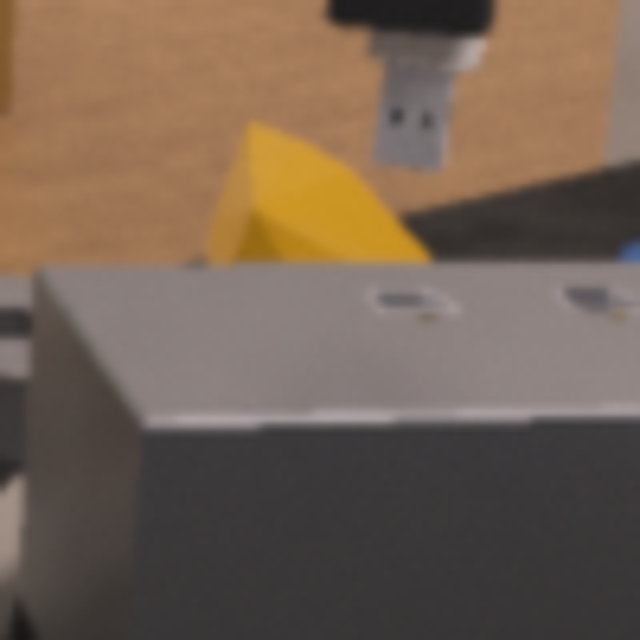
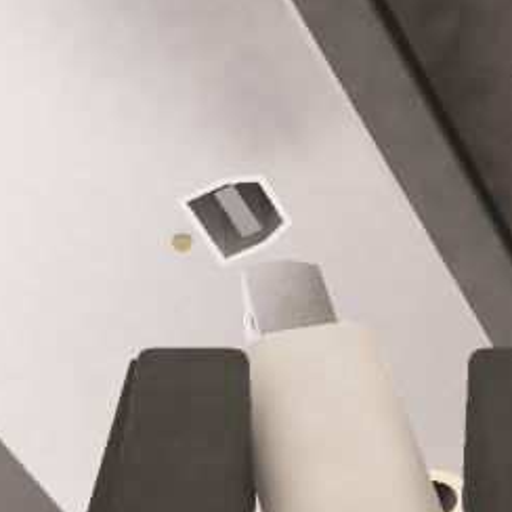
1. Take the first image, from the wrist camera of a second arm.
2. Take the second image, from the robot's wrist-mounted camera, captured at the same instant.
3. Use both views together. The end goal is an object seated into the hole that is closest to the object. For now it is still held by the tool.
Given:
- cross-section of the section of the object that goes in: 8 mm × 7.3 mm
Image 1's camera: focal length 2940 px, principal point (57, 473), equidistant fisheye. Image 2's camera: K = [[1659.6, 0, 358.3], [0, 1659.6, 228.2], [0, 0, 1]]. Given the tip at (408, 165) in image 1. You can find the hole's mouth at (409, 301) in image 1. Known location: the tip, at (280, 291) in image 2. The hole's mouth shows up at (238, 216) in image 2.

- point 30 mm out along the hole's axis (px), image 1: (432, 49)
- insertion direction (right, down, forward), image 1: [-0.05, 0.93, 0.35]
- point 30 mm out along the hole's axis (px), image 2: (247, 415)
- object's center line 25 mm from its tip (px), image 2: (339, 482)
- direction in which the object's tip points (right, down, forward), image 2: [-0.23, -0.60, 0.76]
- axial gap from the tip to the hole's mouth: 15.3 mm
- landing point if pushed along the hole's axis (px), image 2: (273, 198)
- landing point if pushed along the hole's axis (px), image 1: (397, 290)
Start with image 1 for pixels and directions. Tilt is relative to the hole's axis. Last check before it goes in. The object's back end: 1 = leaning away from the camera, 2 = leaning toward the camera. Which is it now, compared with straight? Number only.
1
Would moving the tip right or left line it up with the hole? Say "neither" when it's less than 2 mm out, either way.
neither
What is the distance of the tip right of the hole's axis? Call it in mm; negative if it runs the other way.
-1.6
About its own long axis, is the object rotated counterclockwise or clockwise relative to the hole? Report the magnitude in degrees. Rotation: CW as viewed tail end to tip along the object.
clockwise, 26°
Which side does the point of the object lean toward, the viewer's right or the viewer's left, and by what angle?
The viewer's left, 3°
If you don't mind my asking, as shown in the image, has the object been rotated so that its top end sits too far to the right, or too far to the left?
Its top end sits 3° too far to the right.
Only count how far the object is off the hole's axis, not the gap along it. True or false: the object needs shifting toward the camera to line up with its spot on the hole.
True
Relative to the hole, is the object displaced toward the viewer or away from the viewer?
Away from the viewer
